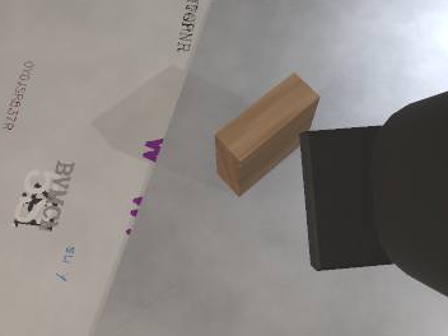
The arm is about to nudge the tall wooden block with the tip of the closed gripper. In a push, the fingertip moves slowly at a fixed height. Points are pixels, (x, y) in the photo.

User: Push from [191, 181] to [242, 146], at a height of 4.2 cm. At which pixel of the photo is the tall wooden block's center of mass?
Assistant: [265, 137]

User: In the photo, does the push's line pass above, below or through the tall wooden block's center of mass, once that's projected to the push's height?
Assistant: Through it

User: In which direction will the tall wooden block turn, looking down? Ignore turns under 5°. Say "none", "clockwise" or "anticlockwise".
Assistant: none
